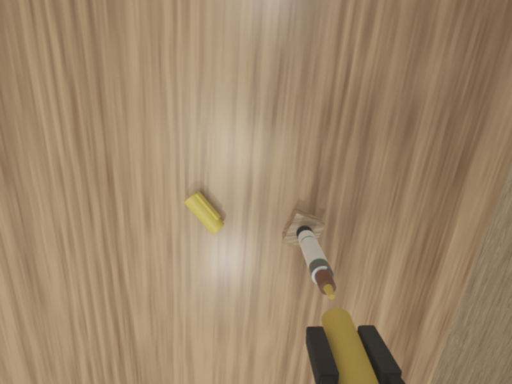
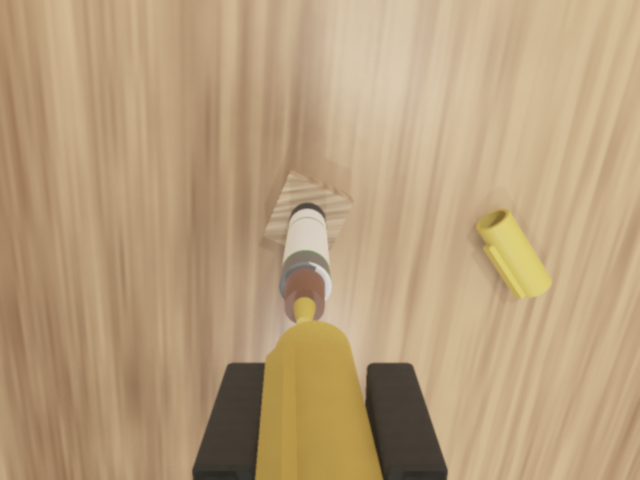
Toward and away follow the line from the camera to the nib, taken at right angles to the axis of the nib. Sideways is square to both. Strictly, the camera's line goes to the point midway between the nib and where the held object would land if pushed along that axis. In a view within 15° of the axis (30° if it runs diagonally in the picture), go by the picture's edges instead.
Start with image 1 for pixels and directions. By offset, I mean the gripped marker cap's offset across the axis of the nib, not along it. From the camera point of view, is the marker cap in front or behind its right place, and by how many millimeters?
Behind, 0.7 mm
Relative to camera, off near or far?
Far
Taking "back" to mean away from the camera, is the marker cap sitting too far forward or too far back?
too far back
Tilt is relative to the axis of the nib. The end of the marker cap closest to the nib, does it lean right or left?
It leans right.
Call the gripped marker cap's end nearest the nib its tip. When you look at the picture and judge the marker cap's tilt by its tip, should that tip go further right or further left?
The tip should go further left.
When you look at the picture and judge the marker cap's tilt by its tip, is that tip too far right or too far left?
The tip is too far right.
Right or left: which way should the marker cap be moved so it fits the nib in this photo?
right
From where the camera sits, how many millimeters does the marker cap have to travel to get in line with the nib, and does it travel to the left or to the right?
2.5 mm, to the right
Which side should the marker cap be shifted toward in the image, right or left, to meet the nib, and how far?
Right, 2.5 mm
